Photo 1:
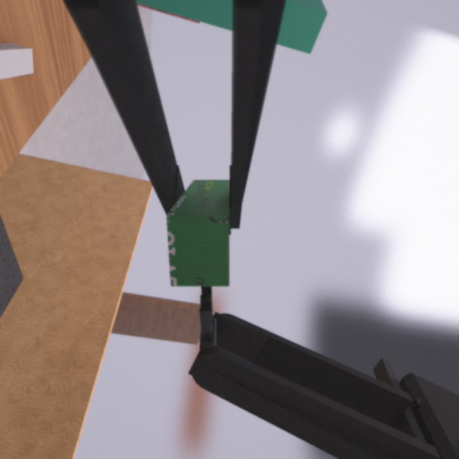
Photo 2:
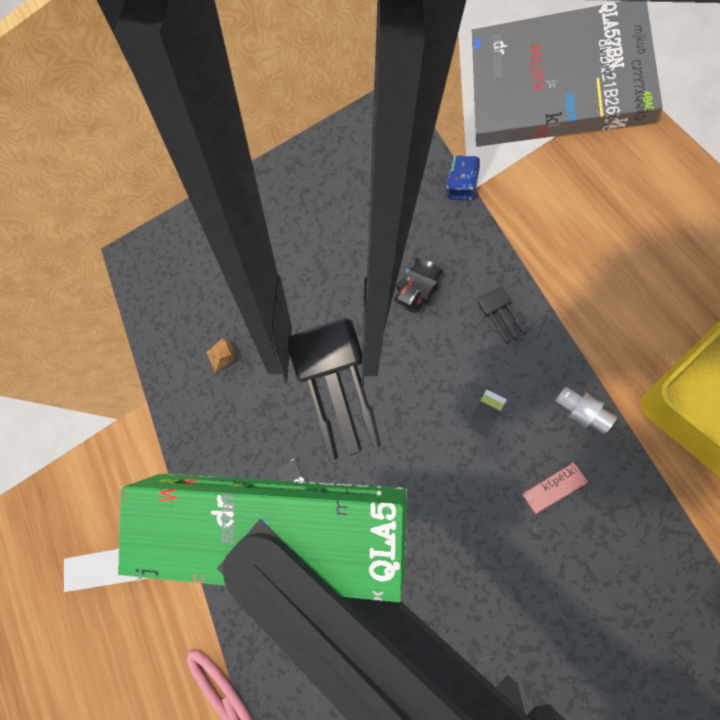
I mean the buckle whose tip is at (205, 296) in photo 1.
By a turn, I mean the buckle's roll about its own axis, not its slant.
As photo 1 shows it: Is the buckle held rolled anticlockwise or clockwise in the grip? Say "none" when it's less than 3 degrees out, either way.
Anticlockwise
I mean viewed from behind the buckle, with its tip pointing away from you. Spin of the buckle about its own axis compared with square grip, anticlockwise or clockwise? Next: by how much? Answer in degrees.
11 degrees clockwise
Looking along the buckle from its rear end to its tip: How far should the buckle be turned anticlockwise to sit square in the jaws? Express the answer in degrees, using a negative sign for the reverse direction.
11
